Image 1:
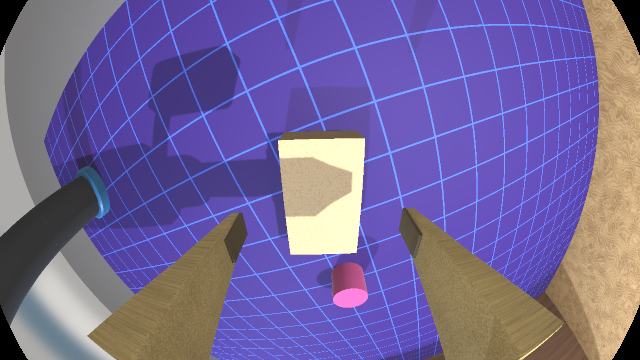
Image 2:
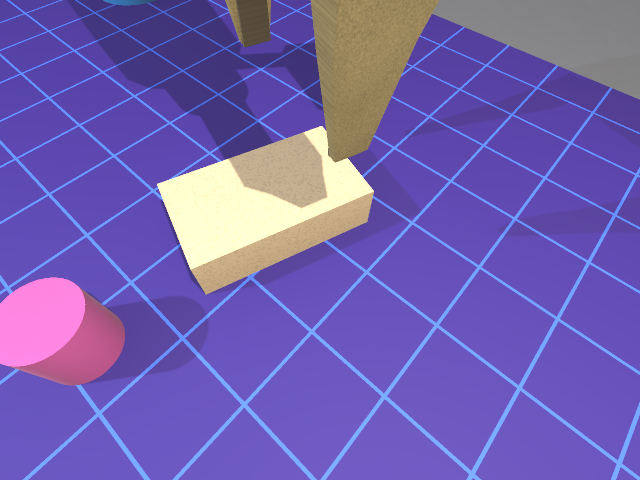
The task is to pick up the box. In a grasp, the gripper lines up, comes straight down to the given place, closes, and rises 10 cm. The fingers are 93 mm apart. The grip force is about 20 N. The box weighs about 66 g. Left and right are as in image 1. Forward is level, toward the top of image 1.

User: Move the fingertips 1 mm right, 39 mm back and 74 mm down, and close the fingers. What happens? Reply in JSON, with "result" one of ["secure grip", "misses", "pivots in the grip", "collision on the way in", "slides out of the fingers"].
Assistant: {"result": "secure grip"}

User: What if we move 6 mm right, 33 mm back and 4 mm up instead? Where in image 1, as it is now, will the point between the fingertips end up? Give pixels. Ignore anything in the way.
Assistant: (331, 267)

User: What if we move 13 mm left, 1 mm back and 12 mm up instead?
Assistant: (299, 236)

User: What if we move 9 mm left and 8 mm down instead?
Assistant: (308, 215)

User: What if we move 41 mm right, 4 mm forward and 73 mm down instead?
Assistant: (367, 170)

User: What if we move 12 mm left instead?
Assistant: (302, 223)

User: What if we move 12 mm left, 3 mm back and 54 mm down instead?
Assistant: (306, 186)

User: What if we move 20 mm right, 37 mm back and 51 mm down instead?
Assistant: (345, 223)

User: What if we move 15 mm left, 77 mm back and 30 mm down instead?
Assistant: (304, 272)
